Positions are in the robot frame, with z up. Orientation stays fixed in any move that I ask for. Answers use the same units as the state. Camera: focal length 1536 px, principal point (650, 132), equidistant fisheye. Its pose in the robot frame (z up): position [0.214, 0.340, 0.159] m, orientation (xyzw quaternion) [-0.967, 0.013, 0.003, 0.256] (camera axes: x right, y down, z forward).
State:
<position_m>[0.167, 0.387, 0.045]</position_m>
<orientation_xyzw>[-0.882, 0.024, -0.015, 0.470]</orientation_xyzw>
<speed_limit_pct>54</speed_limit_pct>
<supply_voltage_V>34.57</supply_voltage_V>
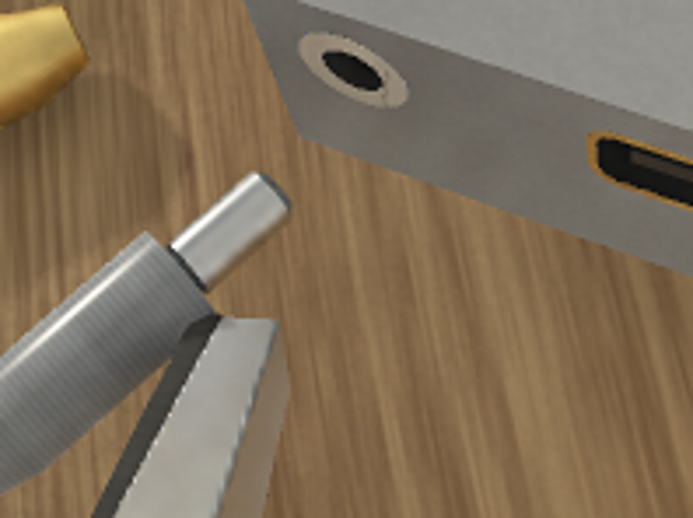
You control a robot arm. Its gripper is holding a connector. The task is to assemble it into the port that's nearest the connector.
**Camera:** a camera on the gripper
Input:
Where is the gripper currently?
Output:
[0.167, 0.387, 0.045]
